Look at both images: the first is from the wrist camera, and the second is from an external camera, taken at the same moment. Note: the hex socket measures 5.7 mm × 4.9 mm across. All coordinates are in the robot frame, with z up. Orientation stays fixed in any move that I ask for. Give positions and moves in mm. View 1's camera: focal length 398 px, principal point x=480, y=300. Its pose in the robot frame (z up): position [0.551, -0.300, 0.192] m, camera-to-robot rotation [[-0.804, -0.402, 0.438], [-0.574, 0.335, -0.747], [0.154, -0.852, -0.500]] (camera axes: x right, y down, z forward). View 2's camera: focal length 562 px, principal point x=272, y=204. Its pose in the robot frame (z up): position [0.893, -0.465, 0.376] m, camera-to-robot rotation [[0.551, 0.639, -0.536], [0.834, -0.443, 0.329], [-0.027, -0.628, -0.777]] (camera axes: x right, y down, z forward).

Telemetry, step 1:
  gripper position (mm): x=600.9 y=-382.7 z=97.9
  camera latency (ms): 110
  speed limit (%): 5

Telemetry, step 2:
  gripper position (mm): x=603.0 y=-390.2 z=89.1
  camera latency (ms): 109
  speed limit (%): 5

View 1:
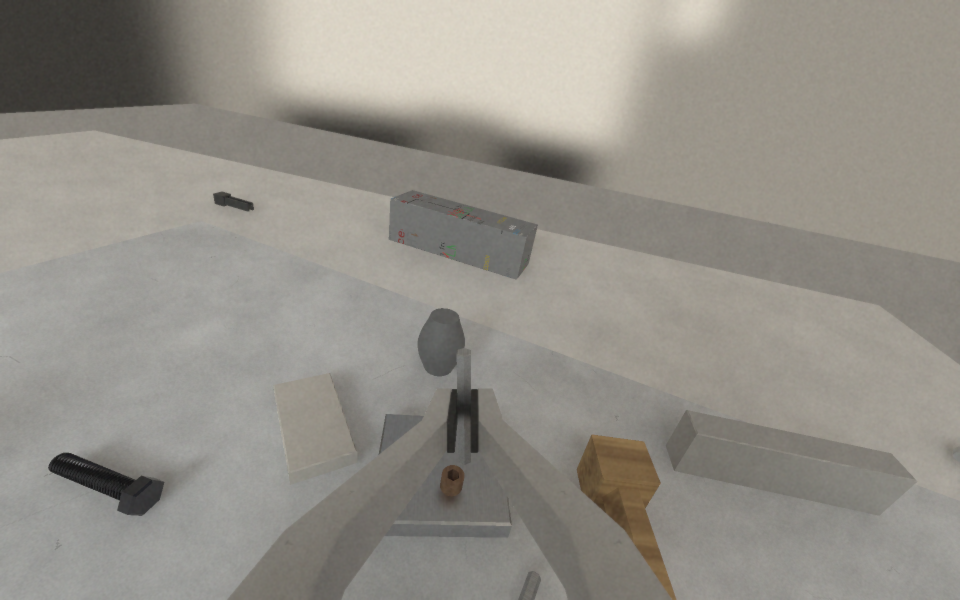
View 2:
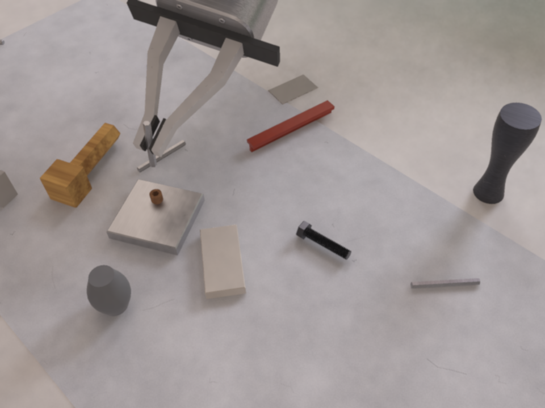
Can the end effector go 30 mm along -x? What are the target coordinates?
x=573.0 y=-390.2 z=89.1

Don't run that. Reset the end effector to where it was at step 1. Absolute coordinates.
x=600.9 y=-382.7 z=97.9

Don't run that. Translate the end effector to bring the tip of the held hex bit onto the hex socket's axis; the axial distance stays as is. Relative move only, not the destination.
x=7.2 y=-6.4 z=0.0
